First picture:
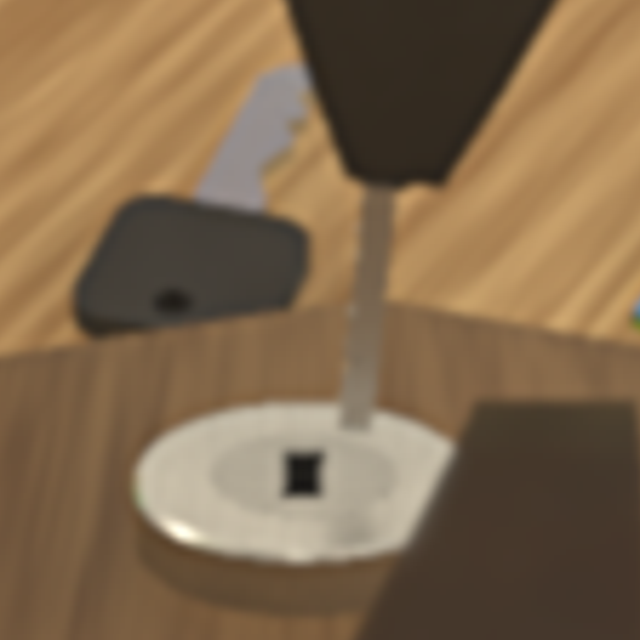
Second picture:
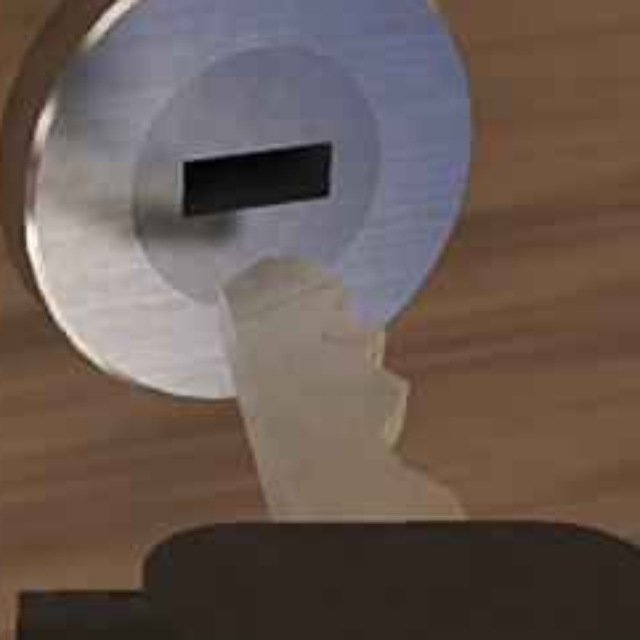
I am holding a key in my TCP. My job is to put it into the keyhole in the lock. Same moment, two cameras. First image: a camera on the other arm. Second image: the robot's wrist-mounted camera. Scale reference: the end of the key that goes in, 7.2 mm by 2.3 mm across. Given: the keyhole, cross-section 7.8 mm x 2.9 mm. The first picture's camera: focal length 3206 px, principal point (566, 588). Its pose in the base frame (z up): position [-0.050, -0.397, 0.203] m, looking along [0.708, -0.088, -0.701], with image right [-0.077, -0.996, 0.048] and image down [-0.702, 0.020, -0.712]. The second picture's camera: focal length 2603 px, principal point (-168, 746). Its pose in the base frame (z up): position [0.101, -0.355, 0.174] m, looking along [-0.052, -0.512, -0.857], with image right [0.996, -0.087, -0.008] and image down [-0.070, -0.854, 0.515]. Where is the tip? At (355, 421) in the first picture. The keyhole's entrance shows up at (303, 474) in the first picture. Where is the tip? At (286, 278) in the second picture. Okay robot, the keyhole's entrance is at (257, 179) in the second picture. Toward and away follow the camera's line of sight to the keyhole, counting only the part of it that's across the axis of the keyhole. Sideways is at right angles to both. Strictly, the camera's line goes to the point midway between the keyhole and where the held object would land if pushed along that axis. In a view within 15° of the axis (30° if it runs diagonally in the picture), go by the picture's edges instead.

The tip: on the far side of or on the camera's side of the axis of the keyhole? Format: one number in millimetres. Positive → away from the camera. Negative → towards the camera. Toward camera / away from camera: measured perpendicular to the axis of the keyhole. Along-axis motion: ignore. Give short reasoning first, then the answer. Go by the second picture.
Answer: The second picture: tip at (286, 278), keyhole at (257, 179)
The first picture: tip at (355, 421), keyhole at (303, 474)
Let g be the gap along the axis, d the offset away from the second picture's camera, and s the offset downward in the second picture
s ≈ 2.8 mm
In the second picture it looks 4.1 mm out along the axis: 0.5 g + 0.87 d - 0.02 s = 4.1
In the first picture it looks 3.7 mm out along the axis: 0.89 g + 0.33 d - 0.31 s = 3.7
Solving: g = 4.3 mm, d = 2.3 mm
So: 2.3
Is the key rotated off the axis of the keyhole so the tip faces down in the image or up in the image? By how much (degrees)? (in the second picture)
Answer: 13° up
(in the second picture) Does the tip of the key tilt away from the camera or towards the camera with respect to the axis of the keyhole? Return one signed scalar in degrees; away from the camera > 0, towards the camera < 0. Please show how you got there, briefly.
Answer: Tip at (286, 278)
30 mm back along its center line: (399, 610)
If it were straight, that would be at (598, 538)
The difference has a component of 85.5 px towards the camera
At about 20.07 px/mm, that's 85.5 / 20.07 = 4.3 mm
Its tail end leans asin(4.3 / 30) = 8° that way, so its tip points away from the camera
So: 8
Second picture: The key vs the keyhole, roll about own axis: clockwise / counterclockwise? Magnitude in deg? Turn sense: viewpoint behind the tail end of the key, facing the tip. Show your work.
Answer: Across its tip, its midline runs from (264, 278) to (308, 278)
Matched to the keyhole, that would run from (264, 279) to (308, 277)
So it's rolled about 2° clockwise
So: 2° clockwise
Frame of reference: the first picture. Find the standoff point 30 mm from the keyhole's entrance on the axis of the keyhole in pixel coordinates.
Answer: (301, 72)
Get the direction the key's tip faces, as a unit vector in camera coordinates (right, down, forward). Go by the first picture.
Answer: [-0.12, 0.72, 0.69]
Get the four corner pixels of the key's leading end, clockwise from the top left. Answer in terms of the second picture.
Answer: (266, 257), (311, 256), (306, 299), (262, 300)
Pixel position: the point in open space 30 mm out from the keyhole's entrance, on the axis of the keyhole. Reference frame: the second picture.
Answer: (556, 410)
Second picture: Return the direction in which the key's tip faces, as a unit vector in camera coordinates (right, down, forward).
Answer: [-0.01, -0.58, 0.81]
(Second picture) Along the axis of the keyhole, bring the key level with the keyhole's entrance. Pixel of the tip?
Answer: (251, 249)
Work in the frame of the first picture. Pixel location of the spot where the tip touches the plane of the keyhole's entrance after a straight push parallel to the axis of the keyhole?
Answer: (354, 475)
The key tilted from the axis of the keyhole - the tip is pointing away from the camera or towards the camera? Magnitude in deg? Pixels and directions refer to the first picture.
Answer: 15° away
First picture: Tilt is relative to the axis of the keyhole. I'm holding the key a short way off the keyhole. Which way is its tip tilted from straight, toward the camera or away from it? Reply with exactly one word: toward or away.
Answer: away
